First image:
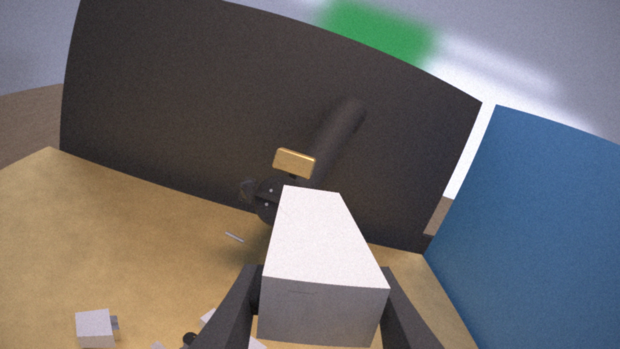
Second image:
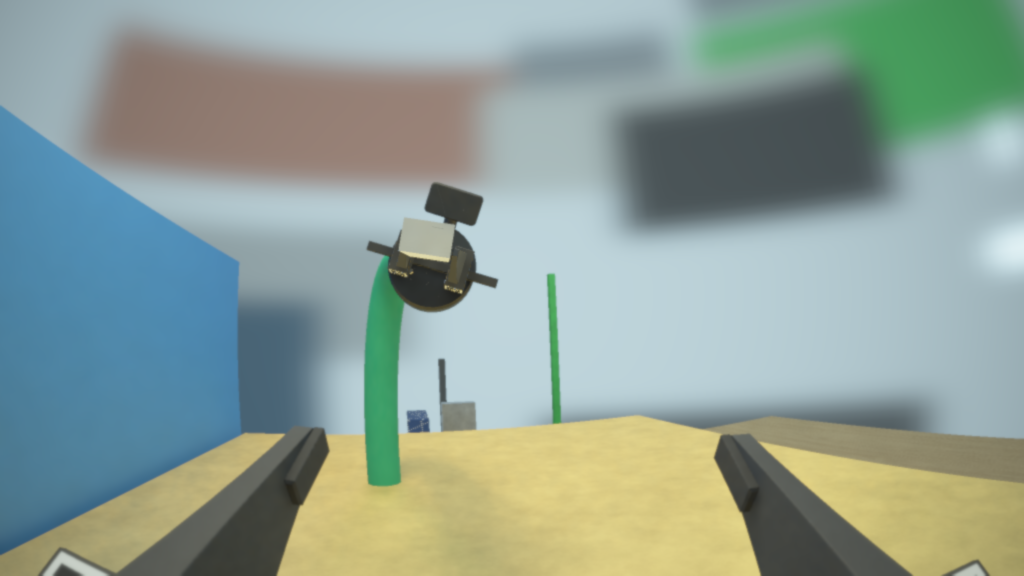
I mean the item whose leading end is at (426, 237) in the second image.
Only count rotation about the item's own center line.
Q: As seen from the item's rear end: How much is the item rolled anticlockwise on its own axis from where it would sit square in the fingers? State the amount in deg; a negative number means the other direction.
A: -8
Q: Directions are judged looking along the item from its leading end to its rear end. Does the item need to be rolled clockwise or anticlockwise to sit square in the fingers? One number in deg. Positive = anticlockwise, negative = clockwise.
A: -8
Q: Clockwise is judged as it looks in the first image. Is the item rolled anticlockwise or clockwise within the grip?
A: Clockwise
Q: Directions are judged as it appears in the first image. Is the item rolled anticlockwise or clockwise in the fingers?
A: Clockwise
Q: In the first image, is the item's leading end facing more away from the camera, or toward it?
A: Away
